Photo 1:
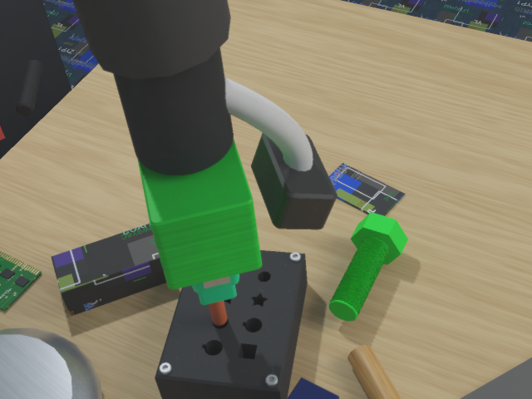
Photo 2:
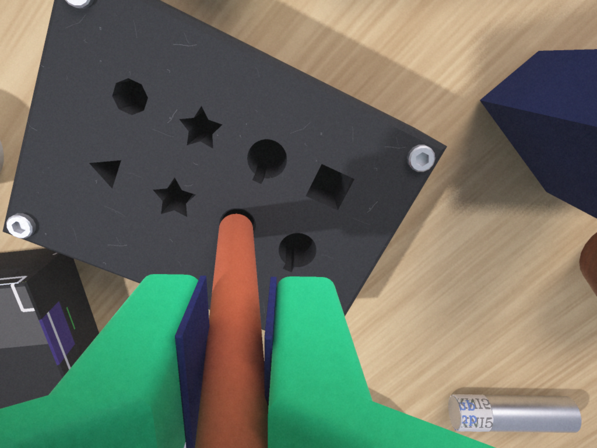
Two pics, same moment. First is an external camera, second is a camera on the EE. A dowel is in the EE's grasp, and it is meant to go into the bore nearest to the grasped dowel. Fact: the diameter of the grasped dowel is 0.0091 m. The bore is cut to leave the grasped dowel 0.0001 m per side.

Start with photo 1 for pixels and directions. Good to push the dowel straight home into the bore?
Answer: No. Tilt the dowel's back end 7.0° to the far side, pivoting on its leading end. Then guide it straight in.
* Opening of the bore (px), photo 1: (220, 321)
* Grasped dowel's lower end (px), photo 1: (219, 318)
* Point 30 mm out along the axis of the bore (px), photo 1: (213, 291)
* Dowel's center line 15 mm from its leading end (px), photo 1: (216, 306)
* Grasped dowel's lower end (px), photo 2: (236, 229)
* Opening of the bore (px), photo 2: (237, 225)
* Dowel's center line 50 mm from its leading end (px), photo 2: (234, 352)
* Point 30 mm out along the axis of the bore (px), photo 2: (219, 279)
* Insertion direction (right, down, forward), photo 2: [-0.01, -0.37, 0.93]
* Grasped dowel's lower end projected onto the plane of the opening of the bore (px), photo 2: (237, 225)
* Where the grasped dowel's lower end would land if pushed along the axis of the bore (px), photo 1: (220, 321)
